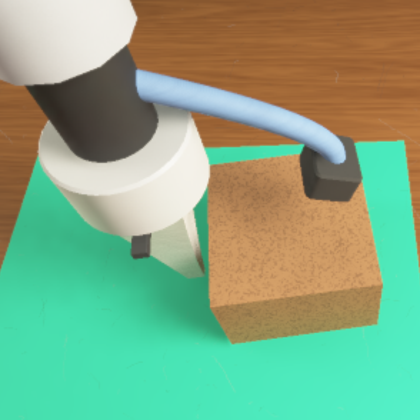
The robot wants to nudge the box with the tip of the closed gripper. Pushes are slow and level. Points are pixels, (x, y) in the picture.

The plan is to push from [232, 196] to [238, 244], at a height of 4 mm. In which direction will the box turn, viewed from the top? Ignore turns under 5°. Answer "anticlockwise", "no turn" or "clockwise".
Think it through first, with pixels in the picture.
In the picture, it goes mostly down.
The center of mass is at [293, 245]. Projected to the push's height, it's at [297, 265].
The push's line passes left of the center of mass.
Pushing down, left of the center of mass, turns it counterclockwise.
Answer: anticlockwise
